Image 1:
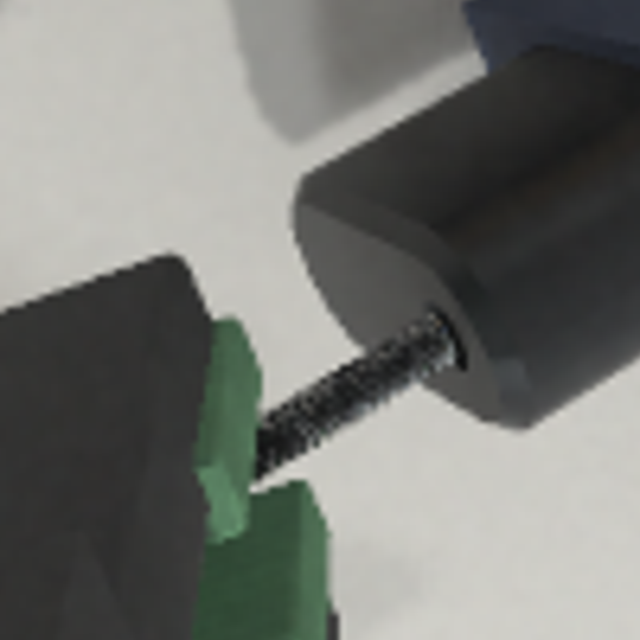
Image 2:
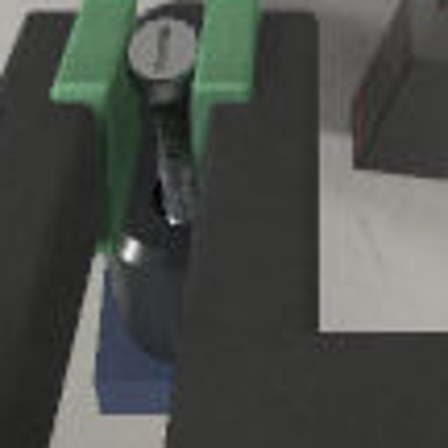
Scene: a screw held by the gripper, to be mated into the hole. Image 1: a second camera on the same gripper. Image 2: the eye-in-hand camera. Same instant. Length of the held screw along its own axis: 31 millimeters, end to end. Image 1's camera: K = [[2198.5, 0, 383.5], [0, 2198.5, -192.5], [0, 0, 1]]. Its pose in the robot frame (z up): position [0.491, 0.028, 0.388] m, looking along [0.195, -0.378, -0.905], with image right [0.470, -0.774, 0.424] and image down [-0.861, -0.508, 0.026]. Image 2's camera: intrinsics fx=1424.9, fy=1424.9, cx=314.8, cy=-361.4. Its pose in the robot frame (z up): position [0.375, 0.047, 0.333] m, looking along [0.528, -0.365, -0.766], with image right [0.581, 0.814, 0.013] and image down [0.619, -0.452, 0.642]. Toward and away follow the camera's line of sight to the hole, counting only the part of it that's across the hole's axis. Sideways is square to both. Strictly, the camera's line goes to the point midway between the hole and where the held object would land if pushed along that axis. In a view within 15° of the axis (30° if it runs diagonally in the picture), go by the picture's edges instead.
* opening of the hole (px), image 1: [446, 335]
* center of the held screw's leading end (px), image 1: [441, 337]
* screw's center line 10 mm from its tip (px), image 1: [322, 410]
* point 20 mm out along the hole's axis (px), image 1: [204, 481]
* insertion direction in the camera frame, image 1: [0.83, -0.41, 0.38]
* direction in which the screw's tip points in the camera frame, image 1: [0.83, -0.41, 0.38]
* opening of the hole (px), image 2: [175, 196]
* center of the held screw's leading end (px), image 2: [183, 209]
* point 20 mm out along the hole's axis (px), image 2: [163, 98]
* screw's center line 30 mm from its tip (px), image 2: [163, 55]
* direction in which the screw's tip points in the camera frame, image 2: [0.01, 0.77, 0.64]
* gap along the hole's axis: 0.0011 m
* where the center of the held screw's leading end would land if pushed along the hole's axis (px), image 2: [183, 214]
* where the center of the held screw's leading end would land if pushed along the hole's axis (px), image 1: [454, 329]
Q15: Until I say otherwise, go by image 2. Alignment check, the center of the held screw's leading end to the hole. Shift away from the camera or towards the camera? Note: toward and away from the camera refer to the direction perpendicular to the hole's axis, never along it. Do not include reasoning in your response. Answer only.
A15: away
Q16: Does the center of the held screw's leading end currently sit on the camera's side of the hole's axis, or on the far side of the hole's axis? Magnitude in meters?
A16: camera's side, 0.0024 m
